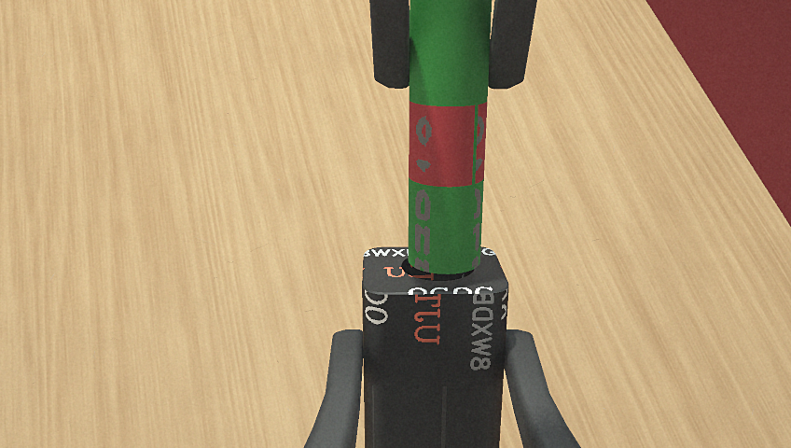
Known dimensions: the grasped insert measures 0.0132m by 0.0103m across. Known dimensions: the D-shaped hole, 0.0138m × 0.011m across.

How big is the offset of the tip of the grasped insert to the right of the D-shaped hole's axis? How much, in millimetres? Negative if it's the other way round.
+1.1
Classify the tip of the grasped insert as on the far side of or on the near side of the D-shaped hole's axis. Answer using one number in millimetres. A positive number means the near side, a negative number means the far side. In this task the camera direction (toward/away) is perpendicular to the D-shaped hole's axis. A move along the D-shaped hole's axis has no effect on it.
+3.4
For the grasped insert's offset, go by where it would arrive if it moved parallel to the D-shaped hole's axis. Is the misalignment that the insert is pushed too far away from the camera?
No
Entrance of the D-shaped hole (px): (437, 265)
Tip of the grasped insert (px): (444, 259)
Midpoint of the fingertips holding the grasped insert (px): (448, 79)
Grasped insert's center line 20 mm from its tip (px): (446, 152)
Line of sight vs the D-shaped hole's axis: 67°
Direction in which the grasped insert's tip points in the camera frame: [0.00, 0.94, 0.33]
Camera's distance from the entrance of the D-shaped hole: 13.1 cm
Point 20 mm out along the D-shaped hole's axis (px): (440, 162)
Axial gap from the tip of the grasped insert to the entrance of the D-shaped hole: 2.7 mm
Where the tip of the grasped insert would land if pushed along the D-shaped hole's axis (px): (443, 273)
